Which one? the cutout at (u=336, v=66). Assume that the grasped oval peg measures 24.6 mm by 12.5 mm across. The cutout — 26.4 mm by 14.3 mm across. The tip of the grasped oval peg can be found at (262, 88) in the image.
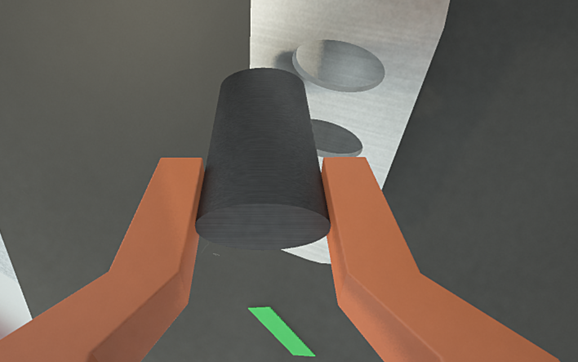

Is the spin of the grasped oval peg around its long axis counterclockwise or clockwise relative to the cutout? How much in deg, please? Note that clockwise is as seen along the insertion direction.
2.7 deg counterclockwise
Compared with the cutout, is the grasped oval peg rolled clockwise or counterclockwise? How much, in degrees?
2.7 deg counterclockwise
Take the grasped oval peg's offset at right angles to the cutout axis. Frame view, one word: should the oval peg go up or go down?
up
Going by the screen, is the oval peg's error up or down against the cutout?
The error is down on the screen.
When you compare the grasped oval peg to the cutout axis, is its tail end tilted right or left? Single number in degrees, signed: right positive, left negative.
22.8
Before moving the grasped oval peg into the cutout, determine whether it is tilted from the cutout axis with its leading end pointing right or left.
Left
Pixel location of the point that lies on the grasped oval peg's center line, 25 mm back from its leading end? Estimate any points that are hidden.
(262, 136)
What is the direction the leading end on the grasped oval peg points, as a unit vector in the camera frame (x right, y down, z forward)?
[0.02, -0.68, 0.73]
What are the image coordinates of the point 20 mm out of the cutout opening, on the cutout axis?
(315, 100)
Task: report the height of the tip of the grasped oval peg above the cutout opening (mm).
8.9
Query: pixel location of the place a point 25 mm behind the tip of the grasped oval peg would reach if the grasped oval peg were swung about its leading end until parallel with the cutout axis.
(223, 134)
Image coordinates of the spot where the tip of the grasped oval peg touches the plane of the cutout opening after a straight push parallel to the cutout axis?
(273, 75)
